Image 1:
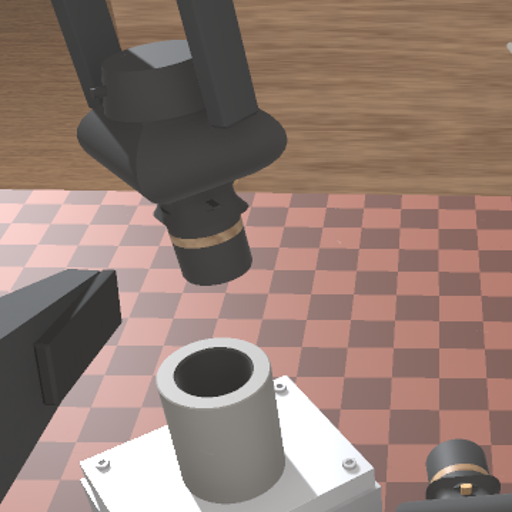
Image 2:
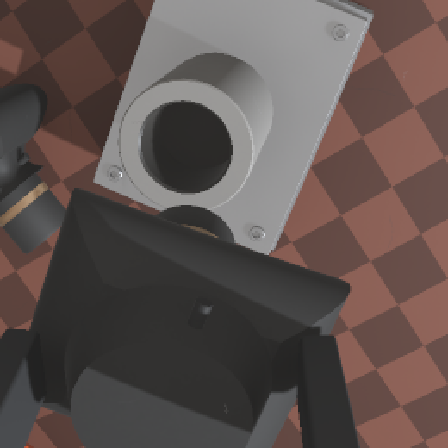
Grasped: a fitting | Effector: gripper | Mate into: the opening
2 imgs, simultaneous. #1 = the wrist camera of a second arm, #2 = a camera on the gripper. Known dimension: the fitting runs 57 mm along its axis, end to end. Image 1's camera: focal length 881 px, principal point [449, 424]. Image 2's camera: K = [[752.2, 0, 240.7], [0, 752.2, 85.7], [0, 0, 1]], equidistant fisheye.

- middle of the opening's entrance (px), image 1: [213, 371]
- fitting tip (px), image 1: [218, 269]
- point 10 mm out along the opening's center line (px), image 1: [207, 343]
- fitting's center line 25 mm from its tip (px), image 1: [192, 182]
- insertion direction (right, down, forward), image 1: [-0.02, 0.73, 0.69]
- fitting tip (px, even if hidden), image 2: [188, 248]
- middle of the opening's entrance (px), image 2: [184, 147]
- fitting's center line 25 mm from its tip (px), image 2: [178, 307]
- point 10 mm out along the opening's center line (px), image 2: [173, 160]
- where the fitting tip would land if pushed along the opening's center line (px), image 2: [211, 206]
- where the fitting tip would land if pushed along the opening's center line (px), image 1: [231, 339]
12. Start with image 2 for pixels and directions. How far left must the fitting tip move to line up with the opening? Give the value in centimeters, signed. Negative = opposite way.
+0.60
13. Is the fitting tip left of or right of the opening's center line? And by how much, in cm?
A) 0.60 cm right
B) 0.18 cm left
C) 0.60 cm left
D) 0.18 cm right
A
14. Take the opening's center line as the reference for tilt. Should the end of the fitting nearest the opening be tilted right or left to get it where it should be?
right
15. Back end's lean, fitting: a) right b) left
a
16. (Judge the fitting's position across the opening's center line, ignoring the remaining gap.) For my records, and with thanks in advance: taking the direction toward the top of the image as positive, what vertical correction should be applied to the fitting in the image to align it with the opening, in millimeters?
+13.7 mm
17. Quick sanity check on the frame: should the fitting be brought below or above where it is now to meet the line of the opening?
Above
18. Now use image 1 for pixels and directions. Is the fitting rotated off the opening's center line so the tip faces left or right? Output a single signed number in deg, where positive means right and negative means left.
+5
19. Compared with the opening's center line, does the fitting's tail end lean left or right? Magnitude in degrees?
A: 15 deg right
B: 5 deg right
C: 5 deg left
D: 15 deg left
C
